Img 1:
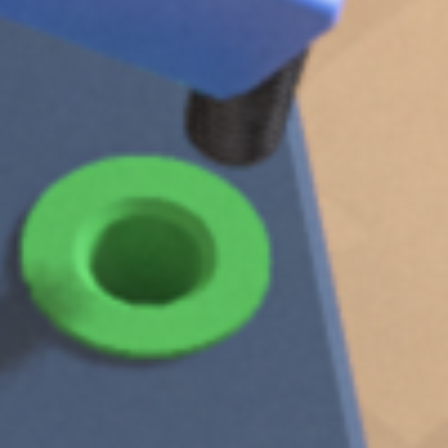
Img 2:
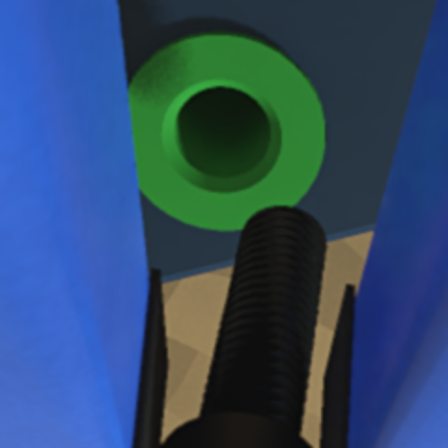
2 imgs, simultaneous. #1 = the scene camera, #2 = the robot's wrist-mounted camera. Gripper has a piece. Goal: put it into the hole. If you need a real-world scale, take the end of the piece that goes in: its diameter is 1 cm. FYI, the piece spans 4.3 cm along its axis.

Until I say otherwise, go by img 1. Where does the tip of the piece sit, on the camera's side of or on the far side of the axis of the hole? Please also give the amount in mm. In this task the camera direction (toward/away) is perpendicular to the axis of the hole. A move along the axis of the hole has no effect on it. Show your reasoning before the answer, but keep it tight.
Img 1: tip at [232, 127], hole at [145, 252]
Img 2: tip at [284, 240], hole at [221, 138]
Let g be the gap along the axis, d the offset away from img 1's camera, and s the offset to the right in img 1
s ≈ 7.2 mm
In img 1 it looks 12.6 mm out along the axis: 0.62 g + 0.79 d - 0.01 s = 12.6
In img 2 it looks 8.4 mm across the axis (right is positive): 0.97 d + 0.24 s = 8.4
Solving: g = 11.7 mm, d = 6.9 mm
So: 6.9 mm to the far side
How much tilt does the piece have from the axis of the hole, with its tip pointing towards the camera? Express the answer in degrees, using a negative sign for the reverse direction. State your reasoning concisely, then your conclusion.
If it were straight, the piece would be seen about 39° from end-on
It's seen about 34° from end-on
Its rear end leans 39 - 34 = 5° towards the camera, so its tip points away from the camera
So: -5
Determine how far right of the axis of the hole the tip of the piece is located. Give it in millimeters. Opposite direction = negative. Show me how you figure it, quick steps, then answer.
Tip at [232, 127], hole at [145, 252]
Gap along the axis ≈ 11.7 mm
Pushed straight in, it lands at [225, 203]
Its miss has a component of 74.7 px right
Scale that way ≈ 10.42 px/mm
Offset = 74.7 / 10.42 = 7.2 mm
So: 7.2
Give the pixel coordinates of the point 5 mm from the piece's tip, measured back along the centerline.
[240, 98]
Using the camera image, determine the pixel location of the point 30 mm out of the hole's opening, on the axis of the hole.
[161, 51]
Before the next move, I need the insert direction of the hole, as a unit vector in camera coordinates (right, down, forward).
[0.01, 0.68, 0.74]
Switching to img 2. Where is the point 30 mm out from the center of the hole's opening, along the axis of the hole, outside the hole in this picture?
[202, 273]
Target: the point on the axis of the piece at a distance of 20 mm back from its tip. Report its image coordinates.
[262, 359]
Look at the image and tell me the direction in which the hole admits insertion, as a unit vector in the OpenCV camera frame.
[0.03, -0.65, 0.76]
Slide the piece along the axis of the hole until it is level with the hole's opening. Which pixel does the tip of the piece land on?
[286, 191]
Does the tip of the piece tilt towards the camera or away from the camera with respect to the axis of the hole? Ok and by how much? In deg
7° towards
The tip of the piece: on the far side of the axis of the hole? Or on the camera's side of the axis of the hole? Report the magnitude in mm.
5.9 mm to the far side
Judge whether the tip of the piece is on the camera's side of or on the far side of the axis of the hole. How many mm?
5.9 mm to the far side
